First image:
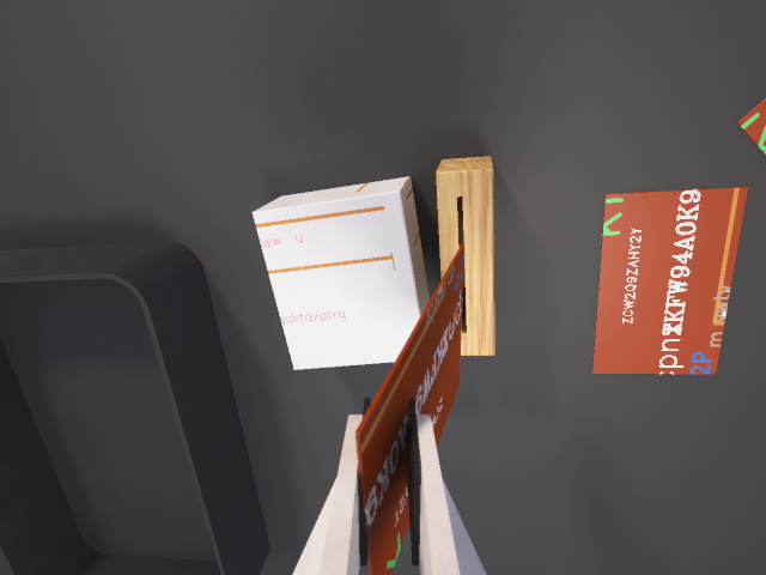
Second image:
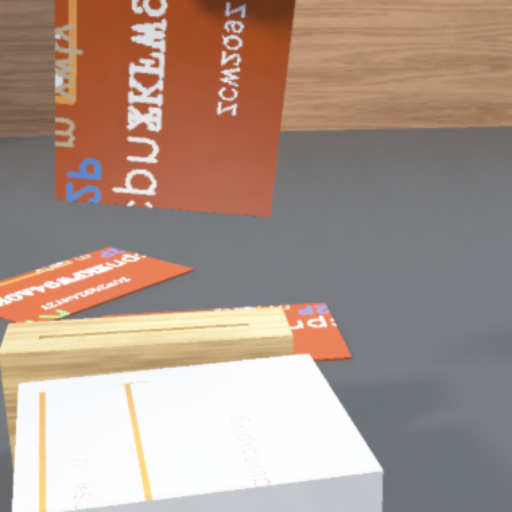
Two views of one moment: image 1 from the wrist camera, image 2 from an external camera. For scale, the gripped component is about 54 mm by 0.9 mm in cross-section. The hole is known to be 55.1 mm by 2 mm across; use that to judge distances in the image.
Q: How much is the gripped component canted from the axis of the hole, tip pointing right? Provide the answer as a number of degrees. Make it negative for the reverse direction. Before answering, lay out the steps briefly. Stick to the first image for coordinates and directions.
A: Tip at (460, 319)
50 mm back along its center line: (418, 417)
If it were straight, that would be at (455, 402)
The difference has a component of 36.1 px left
At about 4.06 px/mm, that's 36.1 / 4.06 = 8.9 mm
Its tail end leans asin(8.9 / 50) = 10° that way, so its tip points right
So: 10

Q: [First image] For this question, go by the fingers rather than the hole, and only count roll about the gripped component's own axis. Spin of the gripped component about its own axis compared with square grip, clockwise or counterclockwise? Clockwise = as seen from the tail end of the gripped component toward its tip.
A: counterclockwise

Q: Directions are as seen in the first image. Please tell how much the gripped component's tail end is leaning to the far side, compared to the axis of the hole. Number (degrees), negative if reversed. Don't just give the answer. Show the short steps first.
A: Tip at (460, 319)
50 mm back along its center line: (418, 417)
If it were straight, that would be at (455, 402)
The difference has a component of 20.7 px to the far side
At about 3.41 px/mm, that's 20.7 / 3.41 = 6.1 mm
Its tail end leans asin(6.1 / 50) = 7° that way, so its tip points to the near side
So: 7

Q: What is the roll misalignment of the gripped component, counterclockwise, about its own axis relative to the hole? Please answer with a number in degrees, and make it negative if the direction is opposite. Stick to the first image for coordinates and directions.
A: -4

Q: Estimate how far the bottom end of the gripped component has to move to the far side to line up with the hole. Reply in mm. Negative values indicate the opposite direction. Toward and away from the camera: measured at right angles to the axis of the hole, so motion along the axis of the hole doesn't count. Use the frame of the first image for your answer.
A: -6.8

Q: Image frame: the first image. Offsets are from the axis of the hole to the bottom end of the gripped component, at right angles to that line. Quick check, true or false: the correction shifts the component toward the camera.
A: True

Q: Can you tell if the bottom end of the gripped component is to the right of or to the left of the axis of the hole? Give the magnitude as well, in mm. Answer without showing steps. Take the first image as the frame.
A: right, 0.8 mm
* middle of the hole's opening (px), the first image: (462, 268)
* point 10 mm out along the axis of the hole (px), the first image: (461, 276)
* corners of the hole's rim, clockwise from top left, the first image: (457, 197), (462, 197), (466, 331), (461, 331)
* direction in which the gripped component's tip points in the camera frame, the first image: [0.33, -0.46, 0.82]
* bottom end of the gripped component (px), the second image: (164, 208)
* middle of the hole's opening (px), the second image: (145, 330)
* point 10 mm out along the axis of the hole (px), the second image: (142, 295)
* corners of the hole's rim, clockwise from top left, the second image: (40, 335), (246, 323), (247, 325), (40, 338)
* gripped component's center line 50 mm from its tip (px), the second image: (175, 8)
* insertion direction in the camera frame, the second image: [0.01, 0.93, 0.36]
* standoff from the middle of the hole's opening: 32.9 mm
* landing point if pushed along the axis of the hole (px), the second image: (171, 329)
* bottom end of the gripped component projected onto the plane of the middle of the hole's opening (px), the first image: (462, 284)

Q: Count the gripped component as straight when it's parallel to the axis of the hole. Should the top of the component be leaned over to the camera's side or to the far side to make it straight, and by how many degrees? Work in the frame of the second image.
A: To the far side, 11 degrees.

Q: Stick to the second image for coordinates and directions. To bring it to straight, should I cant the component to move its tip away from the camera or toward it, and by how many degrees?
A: Tip toward the camera, 11°

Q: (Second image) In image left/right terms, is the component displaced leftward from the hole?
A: No
